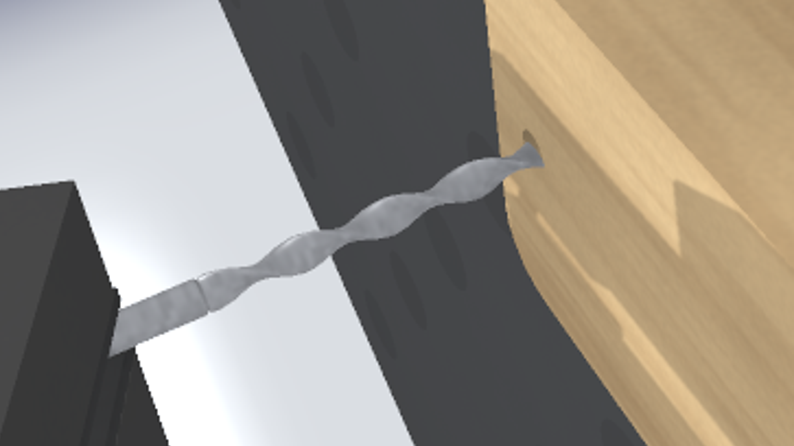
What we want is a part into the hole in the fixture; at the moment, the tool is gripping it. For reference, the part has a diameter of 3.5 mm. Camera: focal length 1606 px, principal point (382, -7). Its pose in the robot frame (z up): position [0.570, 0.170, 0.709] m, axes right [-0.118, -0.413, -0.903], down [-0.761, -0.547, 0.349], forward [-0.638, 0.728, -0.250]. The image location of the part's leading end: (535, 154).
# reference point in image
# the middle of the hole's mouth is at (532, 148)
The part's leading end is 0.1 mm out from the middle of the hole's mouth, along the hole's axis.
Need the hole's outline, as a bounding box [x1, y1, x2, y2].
[522, 129, 542, 168]

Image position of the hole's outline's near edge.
(538, 146)

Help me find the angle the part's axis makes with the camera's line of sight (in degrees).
73°

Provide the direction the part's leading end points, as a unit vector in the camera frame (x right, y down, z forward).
[0.90, -0.35, 0.25]

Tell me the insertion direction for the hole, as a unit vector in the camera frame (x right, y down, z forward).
[0.90, -0.35, 0.25]

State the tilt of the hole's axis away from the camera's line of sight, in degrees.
73°

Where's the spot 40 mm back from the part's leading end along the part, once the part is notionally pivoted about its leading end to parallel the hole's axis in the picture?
(140, 322)

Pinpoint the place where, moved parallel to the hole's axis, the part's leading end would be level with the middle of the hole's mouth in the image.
(536, 153)

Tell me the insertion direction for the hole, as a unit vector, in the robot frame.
[0.00, 0.00, -1.00]

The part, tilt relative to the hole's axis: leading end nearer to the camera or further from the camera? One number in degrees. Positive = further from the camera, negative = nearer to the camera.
0

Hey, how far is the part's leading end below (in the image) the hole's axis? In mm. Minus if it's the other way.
0.6

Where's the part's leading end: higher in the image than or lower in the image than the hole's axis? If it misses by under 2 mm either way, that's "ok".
ok

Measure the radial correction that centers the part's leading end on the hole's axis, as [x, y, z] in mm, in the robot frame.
[-0.1, 0.9, 0.0]

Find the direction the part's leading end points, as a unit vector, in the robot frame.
[0.00, 0.00, -1.00]
